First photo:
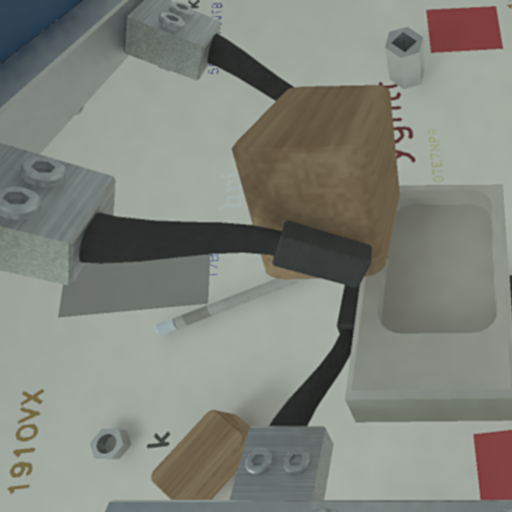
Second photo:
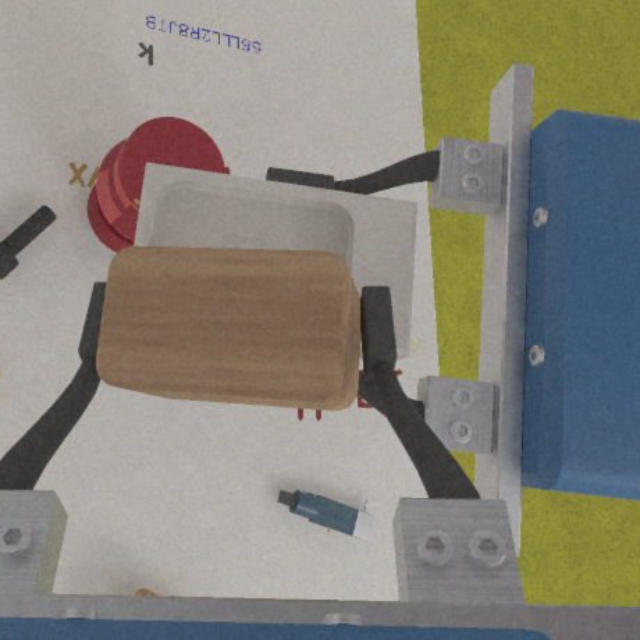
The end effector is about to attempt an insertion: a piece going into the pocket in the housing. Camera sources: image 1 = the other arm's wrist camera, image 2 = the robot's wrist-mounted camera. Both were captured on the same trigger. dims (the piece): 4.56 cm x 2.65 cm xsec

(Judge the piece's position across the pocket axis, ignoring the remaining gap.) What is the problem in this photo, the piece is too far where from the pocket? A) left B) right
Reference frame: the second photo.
A
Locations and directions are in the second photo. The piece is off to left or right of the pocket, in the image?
Left
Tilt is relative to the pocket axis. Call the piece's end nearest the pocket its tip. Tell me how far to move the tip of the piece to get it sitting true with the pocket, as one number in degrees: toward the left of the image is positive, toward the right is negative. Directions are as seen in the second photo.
20°
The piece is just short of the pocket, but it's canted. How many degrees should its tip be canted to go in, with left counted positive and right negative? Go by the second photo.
+20°
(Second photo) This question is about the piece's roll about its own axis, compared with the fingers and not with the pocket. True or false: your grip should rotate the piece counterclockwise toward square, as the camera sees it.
True
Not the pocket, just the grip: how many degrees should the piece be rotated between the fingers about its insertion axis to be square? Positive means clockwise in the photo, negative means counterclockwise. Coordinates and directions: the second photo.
-4°
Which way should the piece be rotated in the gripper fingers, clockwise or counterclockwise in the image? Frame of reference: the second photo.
Counterclockwise
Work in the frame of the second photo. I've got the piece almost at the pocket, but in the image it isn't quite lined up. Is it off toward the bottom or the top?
bottom
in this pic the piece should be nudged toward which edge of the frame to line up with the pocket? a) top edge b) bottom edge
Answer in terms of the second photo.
a
